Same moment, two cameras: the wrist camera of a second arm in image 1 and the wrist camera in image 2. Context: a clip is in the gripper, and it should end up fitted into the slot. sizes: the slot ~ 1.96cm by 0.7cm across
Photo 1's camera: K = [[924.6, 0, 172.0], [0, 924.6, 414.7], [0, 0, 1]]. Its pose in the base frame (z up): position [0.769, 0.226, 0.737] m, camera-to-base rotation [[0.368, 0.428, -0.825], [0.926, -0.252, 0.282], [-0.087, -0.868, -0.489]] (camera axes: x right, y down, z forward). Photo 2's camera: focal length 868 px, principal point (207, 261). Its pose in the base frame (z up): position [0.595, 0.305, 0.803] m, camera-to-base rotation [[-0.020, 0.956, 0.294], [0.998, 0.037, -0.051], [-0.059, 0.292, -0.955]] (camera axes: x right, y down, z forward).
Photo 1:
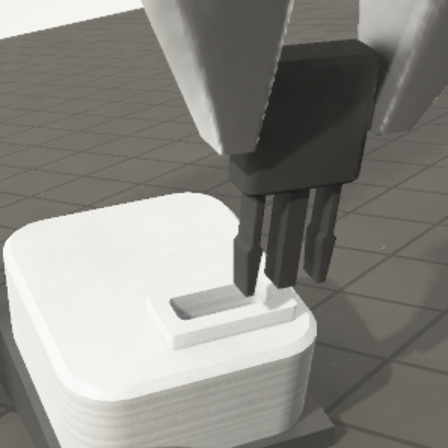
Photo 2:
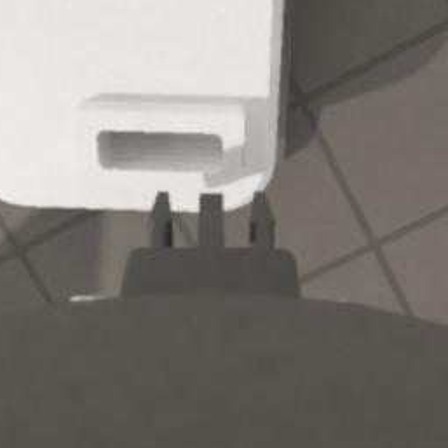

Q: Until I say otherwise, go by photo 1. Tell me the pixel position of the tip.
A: (279, 281)
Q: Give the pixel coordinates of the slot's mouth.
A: (221, 299)
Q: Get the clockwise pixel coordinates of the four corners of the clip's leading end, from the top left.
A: (232, 281), (311, 266), (325, 282), (245, 297)
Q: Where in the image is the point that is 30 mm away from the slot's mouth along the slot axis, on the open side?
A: (233, 157)
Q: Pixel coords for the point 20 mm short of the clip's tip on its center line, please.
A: (293, 179)
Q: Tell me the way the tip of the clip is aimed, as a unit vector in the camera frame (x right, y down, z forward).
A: [-0.05, 0.77, 0.64]
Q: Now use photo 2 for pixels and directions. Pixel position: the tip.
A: (211, 207)
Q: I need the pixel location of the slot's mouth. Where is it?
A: (159, 151)
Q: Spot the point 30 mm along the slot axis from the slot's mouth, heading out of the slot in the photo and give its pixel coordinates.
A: (133, 262)
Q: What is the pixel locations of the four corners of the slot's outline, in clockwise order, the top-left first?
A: (95, 129), (222, 133), (222, 173), (98, 169)
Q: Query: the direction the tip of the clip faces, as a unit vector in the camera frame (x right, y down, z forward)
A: [0.01, -0.49, 0.87]
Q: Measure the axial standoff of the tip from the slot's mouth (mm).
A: 6
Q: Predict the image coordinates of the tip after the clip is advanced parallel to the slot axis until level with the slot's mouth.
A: (213, 187)
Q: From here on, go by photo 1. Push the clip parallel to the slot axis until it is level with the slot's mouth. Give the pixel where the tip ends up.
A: (275, 308)
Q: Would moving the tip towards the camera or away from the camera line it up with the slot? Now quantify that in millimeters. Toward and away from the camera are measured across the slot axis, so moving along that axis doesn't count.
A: 1 mm away
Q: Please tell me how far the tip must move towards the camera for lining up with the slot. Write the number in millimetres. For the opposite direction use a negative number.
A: -1
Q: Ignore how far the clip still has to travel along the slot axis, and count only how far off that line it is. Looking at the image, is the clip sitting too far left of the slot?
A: No
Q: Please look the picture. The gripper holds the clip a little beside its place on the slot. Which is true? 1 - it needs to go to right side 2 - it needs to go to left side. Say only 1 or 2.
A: 2
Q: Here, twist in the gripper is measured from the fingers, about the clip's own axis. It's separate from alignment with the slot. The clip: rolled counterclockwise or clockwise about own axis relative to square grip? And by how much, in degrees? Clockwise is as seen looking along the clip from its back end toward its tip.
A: 0.0 deg
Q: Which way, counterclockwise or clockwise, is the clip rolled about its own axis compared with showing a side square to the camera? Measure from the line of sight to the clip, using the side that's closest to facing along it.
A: counterclockwise
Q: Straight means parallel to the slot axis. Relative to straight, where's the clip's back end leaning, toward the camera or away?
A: It's leaning away from the camera.
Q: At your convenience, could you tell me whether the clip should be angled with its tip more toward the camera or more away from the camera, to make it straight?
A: Away
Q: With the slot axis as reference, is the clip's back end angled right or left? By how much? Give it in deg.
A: 0.1 deg right
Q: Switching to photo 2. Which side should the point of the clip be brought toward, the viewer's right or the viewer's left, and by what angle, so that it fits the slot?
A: The viewer's right, 2.3°
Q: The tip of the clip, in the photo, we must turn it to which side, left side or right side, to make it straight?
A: right
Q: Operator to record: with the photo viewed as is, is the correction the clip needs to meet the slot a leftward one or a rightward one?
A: Leftward
